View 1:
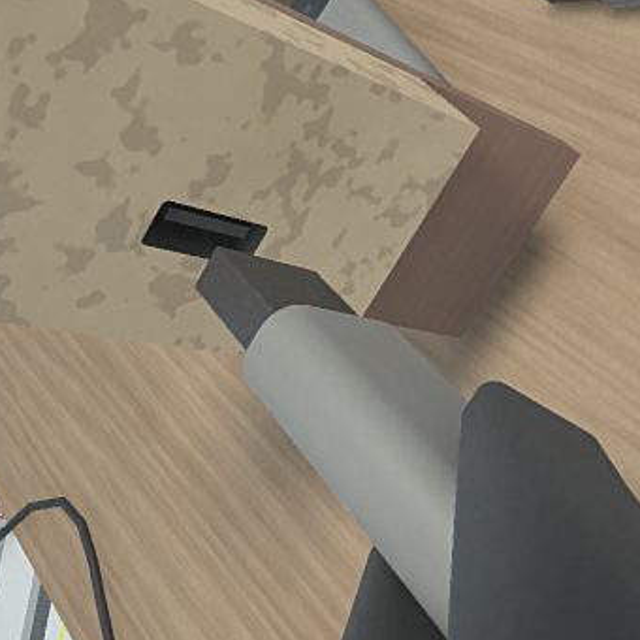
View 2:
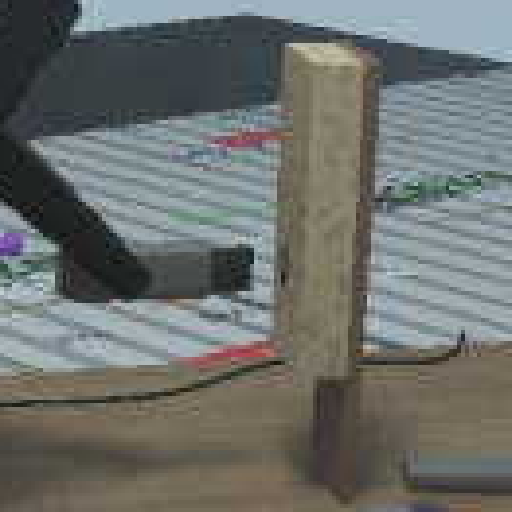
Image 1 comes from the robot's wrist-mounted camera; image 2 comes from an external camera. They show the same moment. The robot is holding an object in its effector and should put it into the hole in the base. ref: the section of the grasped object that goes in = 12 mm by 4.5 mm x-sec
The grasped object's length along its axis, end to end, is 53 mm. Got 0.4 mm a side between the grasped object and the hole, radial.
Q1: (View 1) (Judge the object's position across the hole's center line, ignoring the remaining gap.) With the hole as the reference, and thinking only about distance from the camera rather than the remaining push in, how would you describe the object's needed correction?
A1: Further from the camera
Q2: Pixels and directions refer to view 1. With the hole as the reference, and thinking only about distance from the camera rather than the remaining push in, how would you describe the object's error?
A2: Closer to the camera than the target
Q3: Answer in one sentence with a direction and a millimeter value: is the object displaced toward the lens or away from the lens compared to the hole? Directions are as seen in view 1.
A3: It is displaced 1 mm toward the lens.
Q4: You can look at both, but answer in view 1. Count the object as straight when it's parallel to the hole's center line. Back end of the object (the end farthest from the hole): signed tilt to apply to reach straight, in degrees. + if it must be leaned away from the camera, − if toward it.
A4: 2°
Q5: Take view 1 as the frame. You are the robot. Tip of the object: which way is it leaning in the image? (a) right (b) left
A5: b
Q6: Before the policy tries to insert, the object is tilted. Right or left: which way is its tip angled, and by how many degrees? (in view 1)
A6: Left, 3 degrees
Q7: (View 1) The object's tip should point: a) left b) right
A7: b
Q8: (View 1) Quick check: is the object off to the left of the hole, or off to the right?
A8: It's off to the right.
